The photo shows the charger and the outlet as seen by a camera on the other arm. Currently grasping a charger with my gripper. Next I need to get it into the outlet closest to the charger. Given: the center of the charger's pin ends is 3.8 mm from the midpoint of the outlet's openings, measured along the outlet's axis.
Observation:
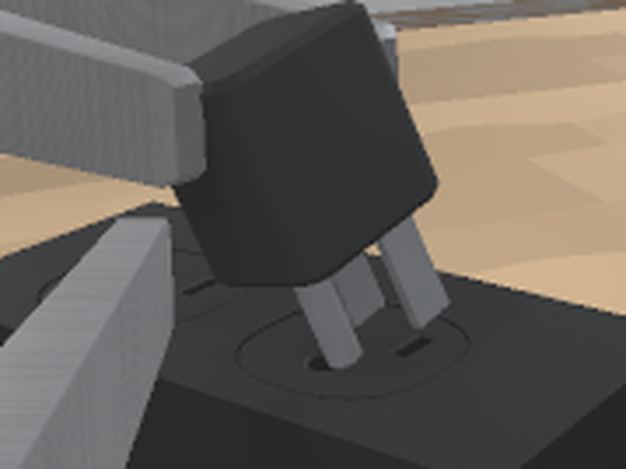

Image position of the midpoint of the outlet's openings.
[353, 346]
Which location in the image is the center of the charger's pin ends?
[375, 337]
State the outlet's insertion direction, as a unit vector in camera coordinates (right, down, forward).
[0.01, 0.96, 0.29]
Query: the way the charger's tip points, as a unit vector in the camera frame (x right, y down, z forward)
[0.38, 0.89, 0.27]
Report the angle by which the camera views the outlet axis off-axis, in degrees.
66°
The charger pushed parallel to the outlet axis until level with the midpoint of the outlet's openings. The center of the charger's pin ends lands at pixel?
[376, 363]
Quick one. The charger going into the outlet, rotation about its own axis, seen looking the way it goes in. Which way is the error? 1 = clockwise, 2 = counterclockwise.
1
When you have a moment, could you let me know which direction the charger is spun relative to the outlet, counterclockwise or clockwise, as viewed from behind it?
Clockwise
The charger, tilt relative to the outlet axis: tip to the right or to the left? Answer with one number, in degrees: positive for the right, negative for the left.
22
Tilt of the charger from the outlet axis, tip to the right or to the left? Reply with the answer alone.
Right
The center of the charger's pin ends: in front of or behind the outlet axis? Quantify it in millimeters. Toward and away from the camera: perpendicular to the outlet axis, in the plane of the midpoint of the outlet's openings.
In front, 5.5 mm
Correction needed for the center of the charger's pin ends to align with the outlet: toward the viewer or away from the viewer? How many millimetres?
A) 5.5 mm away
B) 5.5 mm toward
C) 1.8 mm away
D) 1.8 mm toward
A
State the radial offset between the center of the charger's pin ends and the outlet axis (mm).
6.3 mm
